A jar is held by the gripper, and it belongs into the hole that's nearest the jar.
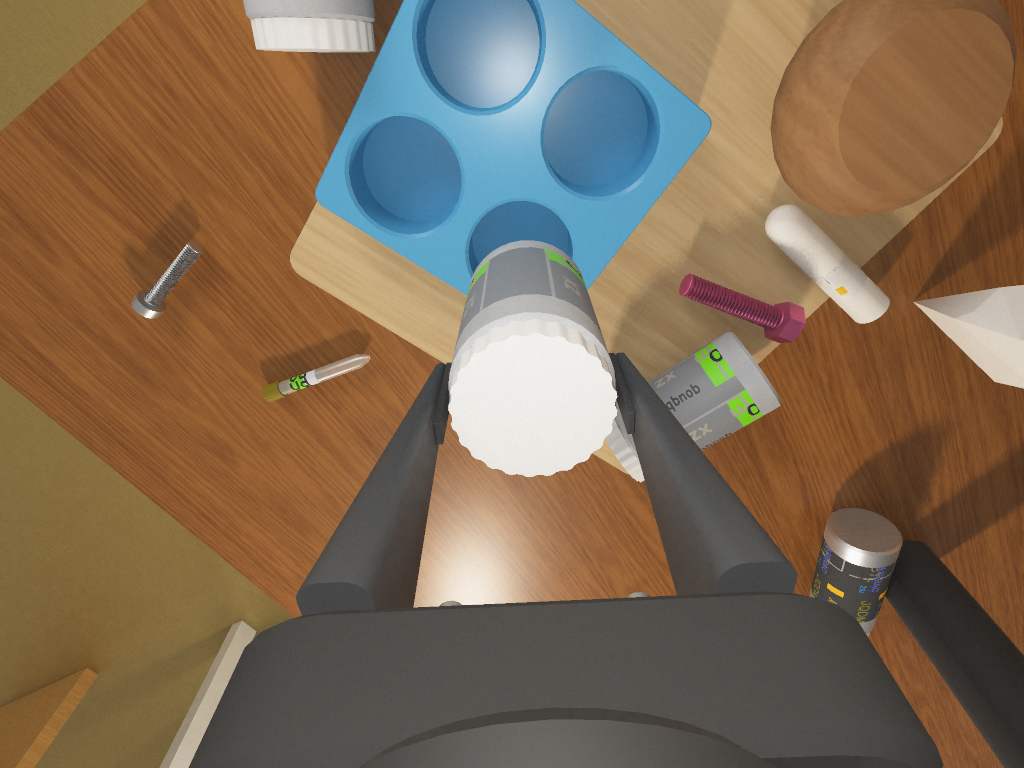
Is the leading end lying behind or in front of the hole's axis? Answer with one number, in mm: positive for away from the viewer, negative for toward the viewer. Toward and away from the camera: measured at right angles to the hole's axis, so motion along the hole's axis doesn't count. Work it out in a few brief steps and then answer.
Leading end at [527, 297], hole at [520, 255]
Gap along the axis ≈ 55.2 mm
Pushed straight in, it lands at [525, 265]
Its miss has a component of 10.0 px away from the viewer
Scale that way ≈ 1.6 px/mm
Offset = 10.0 / 1.6 = 6.2 mm
Answer: 6.2

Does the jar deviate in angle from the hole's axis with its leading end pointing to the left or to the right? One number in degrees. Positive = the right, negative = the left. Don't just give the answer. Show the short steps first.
Leading end at [527, 297]
50 mm back along its center line: [529, 337]
If it were straight, that would be at [529, 338]
The difference has a component of 0.3 px to the left
At about 2.25 px/mm, that's 0.3 / 2.25 = 0.1 mm
Its back end leans asin(0.1 / 50) = 0° that way
Answer: 0

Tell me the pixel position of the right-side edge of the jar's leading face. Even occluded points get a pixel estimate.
[581, 294]

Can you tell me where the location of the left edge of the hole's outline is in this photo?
[468, 258]

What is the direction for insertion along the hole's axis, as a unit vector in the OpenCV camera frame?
[0.00, -0.50, 0.87]

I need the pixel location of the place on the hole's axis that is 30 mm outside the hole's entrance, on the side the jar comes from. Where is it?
[521, 271]

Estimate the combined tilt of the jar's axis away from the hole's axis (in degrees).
1
